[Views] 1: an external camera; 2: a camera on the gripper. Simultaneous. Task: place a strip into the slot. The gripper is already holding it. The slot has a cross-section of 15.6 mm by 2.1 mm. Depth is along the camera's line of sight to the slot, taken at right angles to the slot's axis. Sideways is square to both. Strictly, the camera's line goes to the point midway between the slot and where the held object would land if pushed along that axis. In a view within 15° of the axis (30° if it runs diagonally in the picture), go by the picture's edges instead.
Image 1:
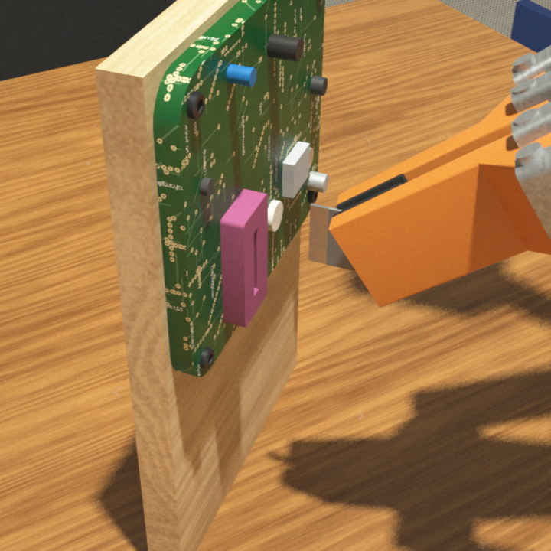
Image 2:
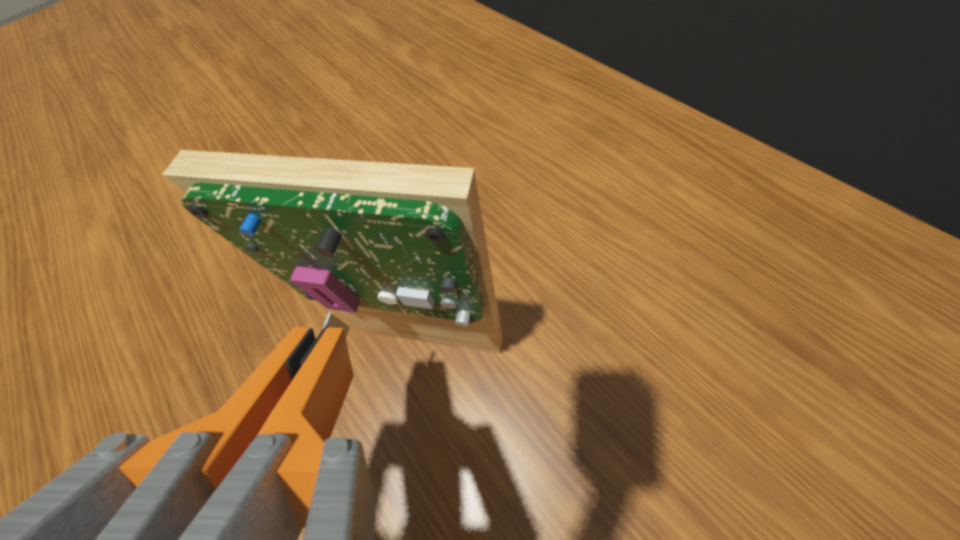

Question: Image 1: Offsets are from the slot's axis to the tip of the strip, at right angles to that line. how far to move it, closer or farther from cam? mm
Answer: closer, 6.5 mm

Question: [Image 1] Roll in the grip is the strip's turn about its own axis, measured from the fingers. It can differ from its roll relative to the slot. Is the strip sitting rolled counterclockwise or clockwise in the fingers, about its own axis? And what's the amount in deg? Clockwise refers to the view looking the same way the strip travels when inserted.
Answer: 6.0° counterclockwise
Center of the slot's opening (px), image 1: [256, 261]
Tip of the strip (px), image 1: [309, 232]
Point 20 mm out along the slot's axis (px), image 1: [349, 283]
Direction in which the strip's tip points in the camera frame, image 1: [-0.94, -0.22, 0.28]
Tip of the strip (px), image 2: [340, 320]
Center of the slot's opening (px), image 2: [325, 297]
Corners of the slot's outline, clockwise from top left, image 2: [311, 288], [317, 289], [338, 306], [333, 305]
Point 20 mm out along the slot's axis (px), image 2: [303, 352]
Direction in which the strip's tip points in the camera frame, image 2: [0.18, -0.88, 0.44]
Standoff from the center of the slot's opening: 8.0 mm
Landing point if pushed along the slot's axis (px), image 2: [348, 298]
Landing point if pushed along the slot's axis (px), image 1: [274, 224]

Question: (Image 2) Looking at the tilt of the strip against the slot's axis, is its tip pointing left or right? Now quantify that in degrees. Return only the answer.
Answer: 0.0°
